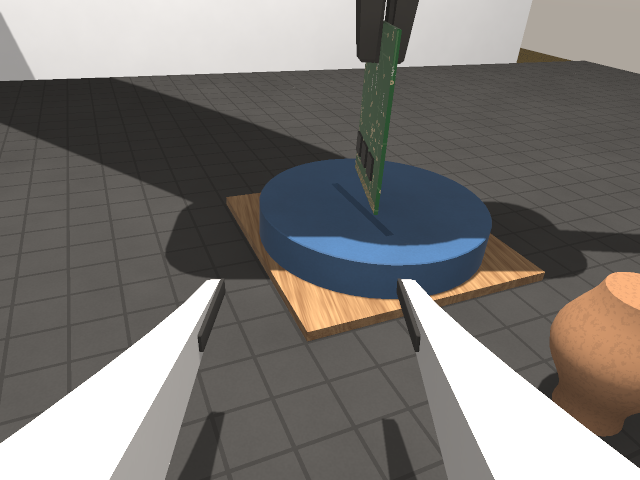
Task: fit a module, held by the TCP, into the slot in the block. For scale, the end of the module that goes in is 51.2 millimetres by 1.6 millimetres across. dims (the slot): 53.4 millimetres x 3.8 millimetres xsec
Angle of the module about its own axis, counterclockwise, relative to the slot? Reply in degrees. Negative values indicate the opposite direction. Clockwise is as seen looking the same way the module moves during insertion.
-19

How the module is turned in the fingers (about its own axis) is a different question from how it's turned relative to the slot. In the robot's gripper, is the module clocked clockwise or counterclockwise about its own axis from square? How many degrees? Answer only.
0°

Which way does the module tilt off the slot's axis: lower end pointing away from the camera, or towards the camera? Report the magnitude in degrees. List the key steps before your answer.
If it were straight, the module would be seen about 66° from end-on
It's seen about 67° from end-on
Its top leans 67 - 66 = 1° away from the camera, so its lower end points towards the camera
Answer: 1° towards

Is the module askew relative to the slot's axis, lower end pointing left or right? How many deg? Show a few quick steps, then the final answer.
Lower end at (365, 188)
50 mm back along its center line: (378, 69)
If it were straight, that would be at (379, 69)
The difference has a component of 0.4 px left
At about 2.62 px/mm, that's 0.4 / 2.62 = 0.2 mm
Its top leans asin(0.2 / 50) = 0° that way
Answer: 0°

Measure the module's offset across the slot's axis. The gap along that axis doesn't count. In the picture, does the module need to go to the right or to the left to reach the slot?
It needs to go to the left.

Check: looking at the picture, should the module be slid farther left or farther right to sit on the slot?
Farther left

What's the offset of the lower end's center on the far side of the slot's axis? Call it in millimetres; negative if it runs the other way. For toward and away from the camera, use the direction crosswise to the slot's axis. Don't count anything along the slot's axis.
-2.1

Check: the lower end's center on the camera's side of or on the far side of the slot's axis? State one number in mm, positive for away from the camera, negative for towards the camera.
-2.1
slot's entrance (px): (359, 207)
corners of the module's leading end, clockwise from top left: (355, 168), (358, 168), (377, 214), (373, 214)
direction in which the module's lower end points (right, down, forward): [-0.06, 0.87, 0.50]
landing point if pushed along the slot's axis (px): (362, 209)
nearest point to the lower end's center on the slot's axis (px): (361, 186)
